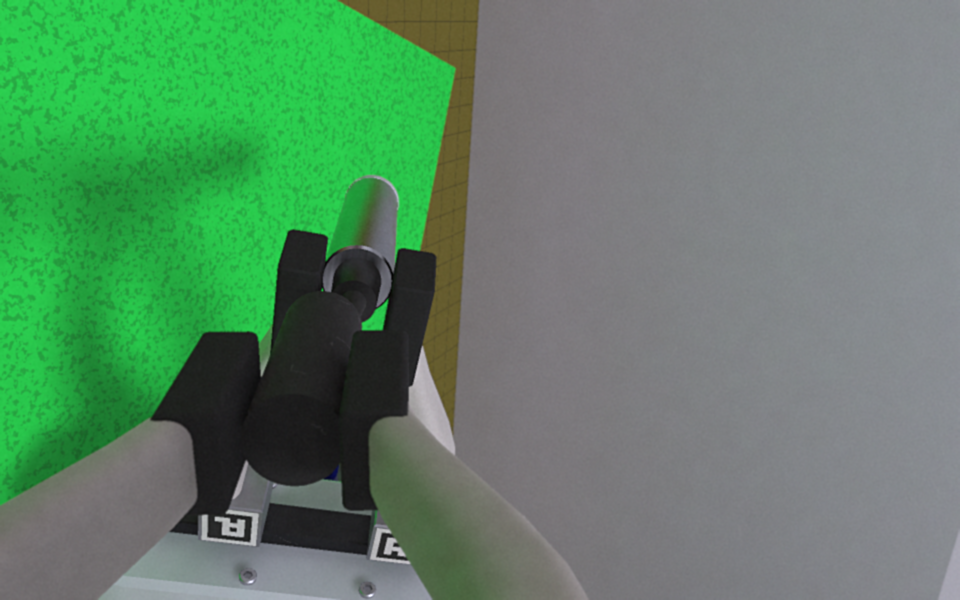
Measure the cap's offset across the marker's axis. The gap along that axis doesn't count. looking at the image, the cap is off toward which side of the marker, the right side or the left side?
the left side

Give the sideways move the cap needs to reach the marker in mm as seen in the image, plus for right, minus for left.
+5 mm

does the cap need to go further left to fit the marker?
no
